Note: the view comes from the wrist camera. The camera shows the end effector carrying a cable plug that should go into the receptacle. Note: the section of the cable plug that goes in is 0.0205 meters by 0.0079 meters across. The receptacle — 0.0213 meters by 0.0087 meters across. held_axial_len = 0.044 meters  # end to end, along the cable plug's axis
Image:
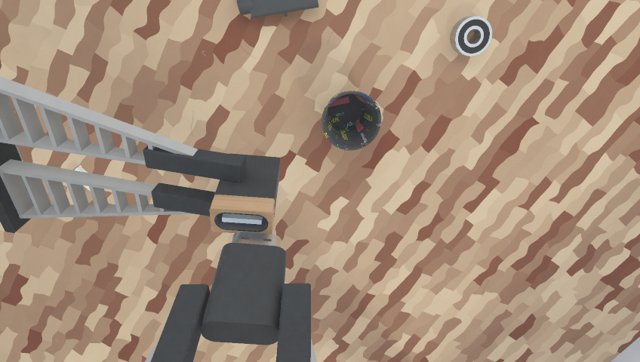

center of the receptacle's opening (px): x=241, y=222
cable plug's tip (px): x=257, y=239
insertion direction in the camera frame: [-0.01, -0.59, 0.81]
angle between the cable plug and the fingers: 4°
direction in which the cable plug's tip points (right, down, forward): [-0.01, -0.58, 0.81]
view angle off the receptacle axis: 43°
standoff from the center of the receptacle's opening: 3 mm
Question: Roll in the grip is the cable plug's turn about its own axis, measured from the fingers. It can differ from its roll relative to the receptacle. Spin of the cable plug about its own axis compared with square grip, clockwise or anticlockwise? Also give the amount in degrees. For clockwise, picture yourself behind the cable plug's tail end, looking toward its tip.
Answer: clockwise, 7°
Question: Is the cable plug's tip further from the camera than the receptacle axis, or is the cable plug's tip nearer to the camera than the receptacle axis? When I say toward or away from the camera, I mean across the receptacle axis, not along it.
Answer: further
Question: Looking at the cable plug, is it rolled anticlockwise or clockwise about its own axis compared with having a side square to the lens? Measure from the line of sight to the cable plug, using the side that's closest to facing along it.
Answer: anticlockwise
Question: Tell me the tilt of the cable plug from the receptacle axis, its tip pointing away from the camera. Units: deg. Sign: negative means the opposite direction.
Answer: 0
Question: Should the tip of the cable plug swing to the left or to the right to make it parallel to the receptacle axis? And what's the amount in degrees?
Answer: 0°
